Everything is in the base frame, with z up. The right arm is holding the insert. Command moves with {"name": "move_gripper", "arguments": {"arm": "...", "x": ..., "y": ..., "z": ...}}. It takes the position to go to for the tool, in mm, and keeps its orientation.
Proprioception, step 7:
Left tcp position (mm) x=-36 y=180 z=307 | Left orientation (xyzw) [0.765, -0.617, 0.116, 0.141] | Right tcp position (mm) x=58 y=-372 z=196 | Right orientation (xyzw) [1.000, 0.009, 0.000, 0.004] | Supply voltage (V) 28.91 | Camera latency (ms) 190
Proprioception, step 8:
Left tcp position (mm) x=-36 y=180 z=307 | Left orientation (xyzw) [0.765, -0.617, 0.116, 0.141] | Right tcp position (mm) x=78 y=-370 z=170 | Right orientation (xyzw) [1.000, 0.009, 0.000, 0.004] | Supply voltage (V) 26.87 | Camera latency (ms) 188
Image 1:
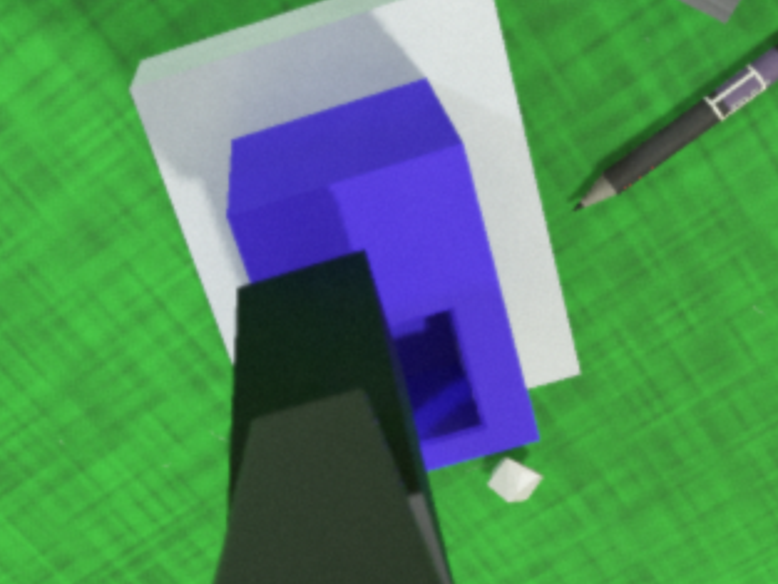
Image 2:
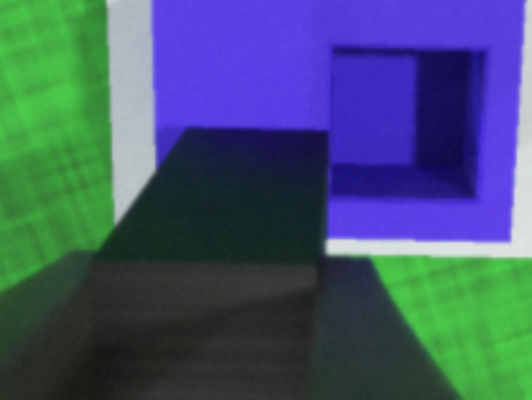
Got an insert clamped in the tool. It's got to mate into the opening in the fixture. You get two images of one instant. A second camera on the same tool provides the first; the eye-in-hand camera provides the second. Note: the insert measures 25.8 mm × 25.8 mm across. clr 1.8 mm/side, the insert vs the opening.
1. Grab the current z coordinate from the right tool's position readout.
170 mm
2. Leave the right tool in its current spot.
{"name": "move_gripper", "arguments": {"arm": "right", "x": 78, "y": -370, "z": 170}}
